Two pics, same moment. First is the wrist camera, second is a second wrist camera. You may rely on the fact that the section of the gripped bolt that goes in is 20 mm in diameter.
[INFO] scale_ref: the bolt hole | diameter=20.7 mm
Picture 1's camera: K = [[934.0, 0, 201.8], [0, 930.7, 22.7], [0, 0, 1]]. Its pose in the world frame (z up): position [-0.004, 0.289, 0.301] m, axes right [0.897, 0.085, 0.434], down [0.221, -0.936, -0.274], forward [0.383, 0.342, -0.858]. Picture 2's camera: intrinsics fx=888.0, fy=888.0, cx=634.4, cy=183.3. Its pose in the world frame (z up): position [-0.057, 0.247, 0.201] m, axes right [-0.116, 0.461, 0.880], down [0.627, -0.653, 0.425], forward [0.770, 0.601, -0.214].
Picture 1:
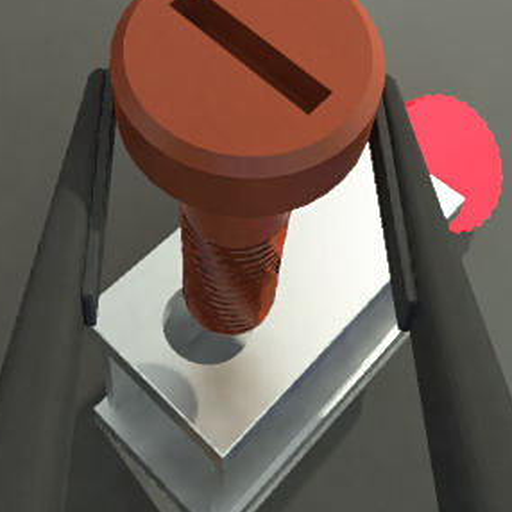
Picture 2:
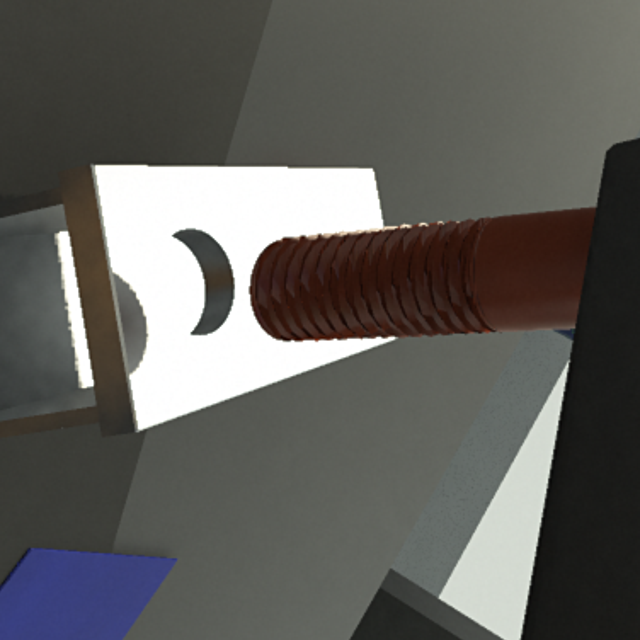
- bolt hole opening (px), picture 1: (207, 321)
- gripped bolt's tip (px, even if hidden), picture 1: (228, 292)
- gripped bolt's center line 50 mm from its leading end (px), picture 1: (237, 183)
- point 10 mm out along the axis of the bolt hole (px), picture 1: (208, 299)
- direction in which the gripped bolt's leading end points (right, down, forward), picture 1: [-0.01, 0.60, 0.80]
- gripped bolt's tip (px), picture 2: (285, 289)
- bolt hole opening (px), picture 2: (197, 281)
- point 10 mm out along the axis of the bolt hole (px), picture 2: (242, 272)
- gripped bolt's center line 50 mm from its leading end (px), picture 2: (525, 272)
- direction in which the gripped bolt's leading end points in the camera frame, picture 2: [-0.93, 0.10, 0.34]
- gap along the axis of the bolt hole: 18 mm
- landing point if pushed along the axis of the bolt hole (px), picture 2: (206, 304)
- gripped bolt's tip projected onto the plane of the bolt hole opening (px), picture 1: (225, 330)
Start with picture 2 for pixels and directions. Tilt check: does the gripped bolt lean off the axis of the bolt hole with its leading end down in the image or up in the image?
up
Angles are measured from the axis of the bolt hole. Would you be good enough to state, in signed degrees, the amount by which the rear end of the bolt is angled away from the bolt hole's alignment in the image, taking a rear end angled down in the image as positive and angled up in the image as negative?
+5°
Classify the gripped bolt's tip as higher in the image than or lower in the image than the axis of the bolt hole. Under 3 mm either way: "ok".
lower
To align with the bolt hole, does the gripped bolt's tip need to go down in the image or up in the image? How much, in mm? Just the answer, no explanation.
up, 5 mm
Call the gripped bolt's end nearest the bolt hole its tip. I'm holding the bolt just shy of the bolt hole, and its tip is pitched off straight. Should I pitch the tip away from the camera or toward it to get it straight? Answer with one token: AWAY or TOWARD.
TOWARD
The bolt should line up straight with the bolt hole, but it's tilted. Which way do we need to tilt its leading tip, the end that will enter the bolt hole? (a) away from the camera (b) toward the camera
b
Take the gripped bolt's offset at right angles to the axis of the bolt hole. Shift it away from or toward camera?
Toward
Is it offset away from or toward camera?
Away
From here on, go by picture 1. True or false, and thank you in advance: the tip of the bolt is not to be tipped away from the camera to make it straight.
True
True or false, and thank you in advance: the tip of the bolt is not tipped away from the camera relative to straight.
False
